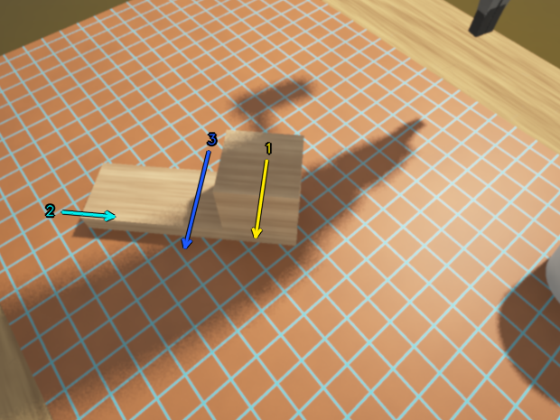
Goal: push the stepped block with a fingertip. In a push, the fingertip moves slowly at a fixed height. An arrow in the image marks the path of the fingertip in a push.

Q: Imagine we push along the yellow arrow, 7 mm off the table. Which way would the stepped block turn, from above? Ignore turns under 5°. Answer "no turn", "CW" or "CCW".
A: CW
